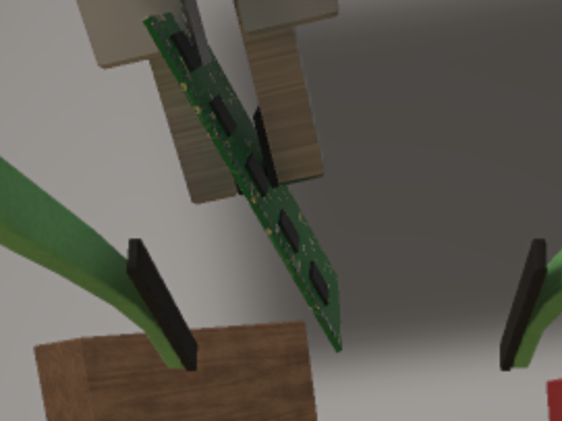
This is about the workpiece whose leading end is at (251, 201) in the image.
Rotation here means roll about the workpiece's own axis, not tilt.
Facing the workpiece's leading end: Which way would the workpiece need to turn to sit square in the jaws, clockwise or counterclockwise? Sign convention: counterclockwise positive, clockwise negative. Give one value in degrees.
-16
